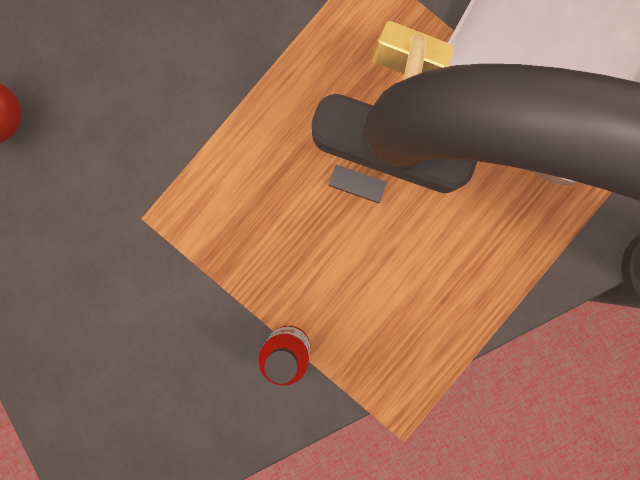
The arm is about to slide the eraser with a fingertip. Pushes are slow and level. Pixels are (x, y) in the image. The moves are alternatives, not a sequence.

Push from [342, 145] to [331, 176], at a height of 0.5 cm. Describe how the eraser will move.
It slides, and turns counterclockwise by about 30° (seen from above).

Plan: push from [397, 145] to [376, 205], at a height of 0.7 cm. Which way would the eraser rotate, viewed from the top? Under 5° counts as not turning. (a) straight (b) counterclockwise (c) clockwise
c

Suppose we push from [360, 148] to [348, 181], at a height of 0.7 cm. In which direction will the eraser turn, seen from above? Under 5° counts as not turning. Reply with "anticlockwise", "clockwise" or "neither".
anticlockwise

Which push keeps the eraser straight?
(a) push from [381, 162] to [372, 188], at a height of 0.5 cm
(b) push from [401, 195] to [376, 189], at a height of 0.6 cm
(b)

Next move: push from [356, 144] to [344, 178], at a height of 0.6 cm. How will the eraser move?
It slides, and turns counterclockwise by about 30° (seen from above).

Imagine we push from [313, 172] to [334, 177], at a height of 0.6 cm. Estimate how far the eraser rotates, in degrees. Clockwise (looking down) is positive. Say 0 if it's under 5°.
0

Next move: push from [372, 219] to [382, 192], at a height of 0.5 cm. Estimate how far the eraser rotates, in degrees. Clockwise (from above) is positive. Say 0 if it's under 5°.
-30
